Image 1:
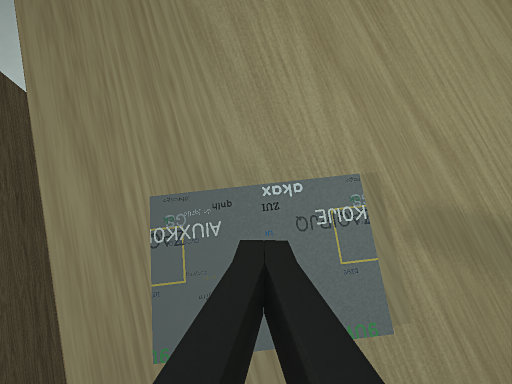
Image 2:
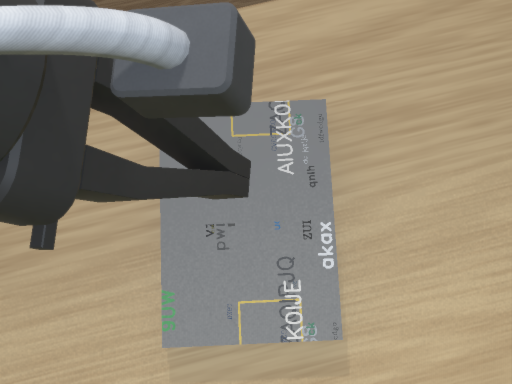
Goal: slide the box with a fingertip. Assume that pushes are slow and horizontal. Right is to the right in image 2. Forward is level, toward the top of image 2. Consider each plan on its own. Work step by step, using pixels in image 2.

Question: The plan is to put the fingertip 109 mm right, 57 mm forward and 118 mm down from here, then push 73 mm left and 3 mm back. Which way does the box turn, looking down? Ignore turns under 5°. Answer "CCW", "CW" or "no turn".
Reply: Center of mass: (247, 221)
Path: (385, 142) to (286, 146)
Looking along the push, its line passes 56 mm right of the center of mass.
Pushing on the right turns it counterclockwise.
Answer: CCW

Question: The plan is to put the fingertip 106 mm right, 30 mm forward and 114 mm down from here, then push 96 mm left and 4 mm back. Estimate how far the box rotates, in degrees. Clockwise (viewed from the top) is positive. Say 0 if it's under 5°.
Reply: Center of mass: (247, 221)
Path: (383, 175) to (252, 180)
Looking along the push, its line passes 29 mm right of the center of mass.
Pushing on the right turns it counterclockwise.
Answer: -24

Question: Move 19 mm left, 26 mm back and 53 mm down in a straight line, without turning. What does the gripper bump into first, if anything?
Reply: Path of the gripper's tip: (232, 180) to (204, 241)
Height above the table: 126 mm to 73 mm
Nothing is in the way.
Answer: Nothing
